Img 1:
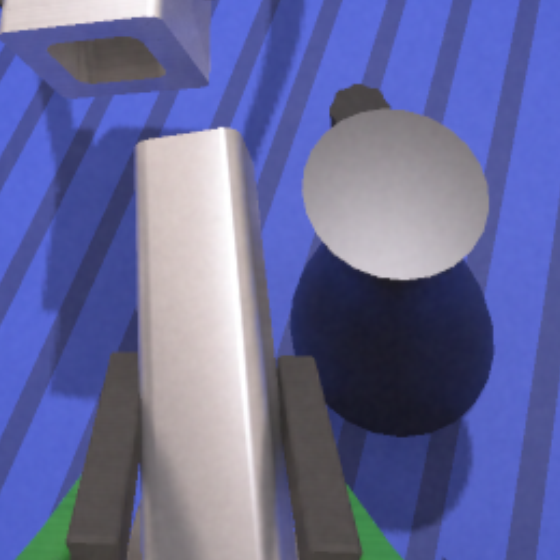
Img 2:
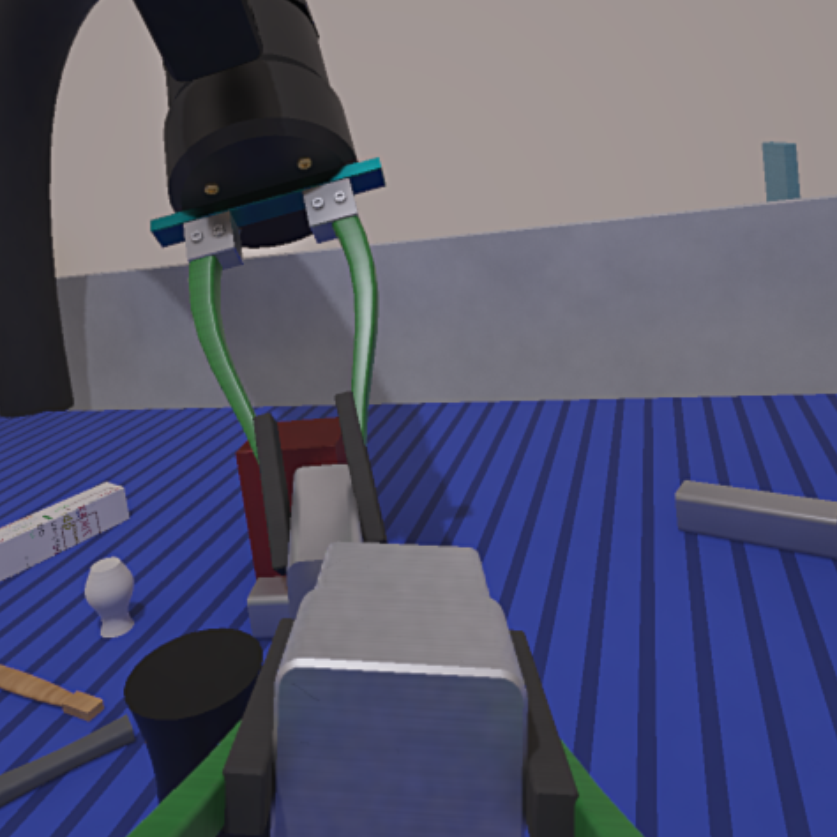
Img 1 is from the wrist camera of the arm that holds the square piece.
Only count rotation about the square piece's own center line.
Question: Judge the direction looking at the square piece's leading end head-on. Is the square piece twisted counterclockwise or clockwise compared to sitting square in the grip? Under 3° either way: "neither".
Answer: clockwise

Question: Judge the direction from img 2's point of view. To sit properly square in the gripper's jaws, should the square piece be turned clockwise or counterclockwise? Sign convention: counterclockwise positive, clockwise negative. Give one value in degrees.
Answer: 12

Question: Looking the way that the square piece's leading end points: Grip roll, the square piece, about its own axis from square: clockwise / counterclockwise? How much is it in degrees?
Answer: counterclockwise, 12°

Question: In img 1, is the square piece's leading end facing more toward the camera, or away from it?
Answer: away

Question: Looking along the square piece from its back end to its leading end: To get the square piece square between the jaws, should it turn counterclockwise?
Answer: no
